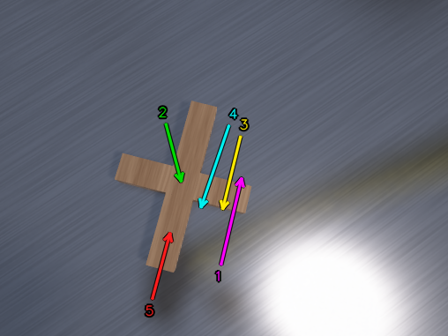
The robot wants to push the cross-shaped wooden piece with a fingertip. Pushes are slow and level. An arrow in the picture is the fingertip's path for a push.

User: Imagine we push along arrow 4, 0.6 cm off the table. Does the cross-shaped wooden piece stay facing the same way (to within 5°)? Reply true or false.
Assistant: false
